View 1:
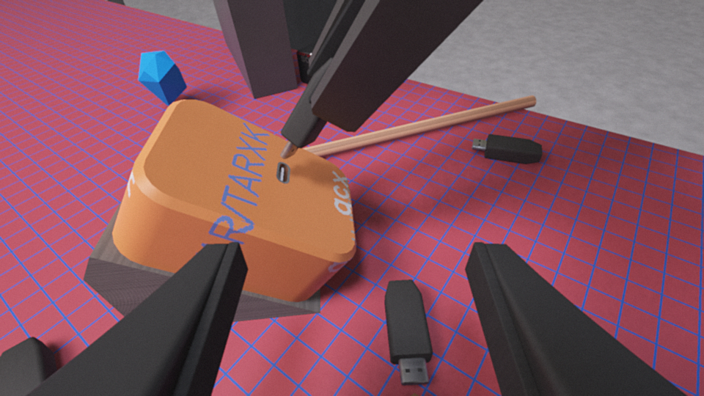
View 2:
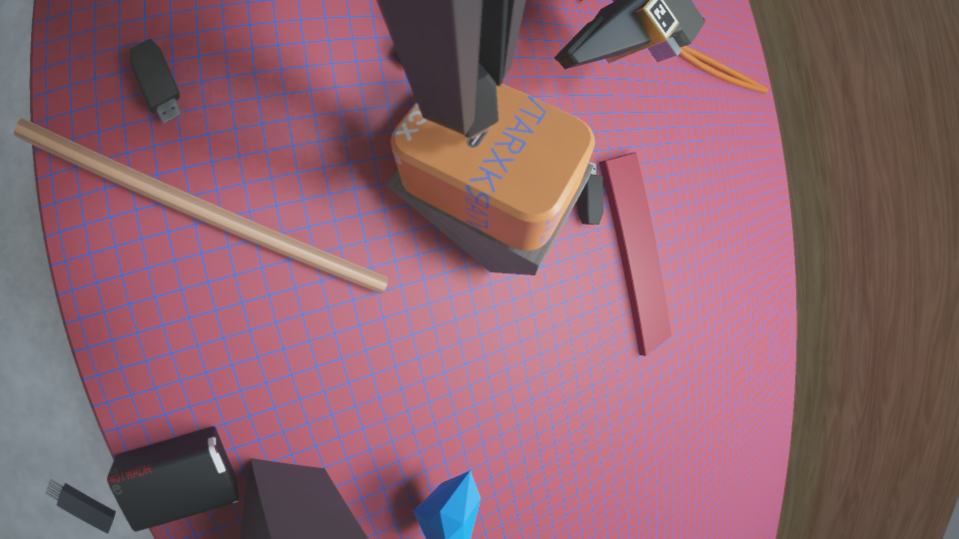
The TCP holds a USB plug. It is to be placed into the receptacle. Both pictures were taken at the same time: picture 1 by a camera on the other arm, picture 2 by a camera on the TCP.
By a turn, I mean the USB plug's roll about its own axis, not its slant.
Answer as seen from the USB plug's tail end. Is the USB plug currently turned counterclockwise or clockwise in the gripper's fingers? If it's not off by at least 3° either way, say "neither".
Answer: clockwise

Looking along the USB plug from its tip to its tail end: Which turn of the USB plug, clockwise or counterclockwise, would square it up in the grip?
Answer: clockwise

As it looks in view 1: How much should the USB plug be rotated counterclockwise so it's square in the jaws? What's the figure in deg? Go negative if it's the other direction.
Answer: 32
